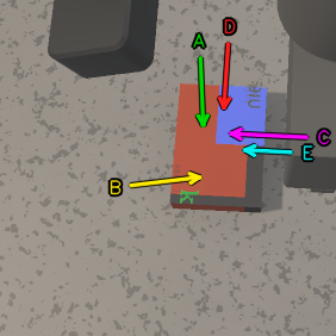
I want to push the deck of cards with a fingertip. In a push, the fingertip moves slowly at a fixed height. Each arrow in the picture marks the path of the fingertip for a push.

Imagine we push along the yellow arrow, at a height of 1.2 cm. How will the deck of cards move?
It slides, and turns counterclockwise by about 10° (seen from above).
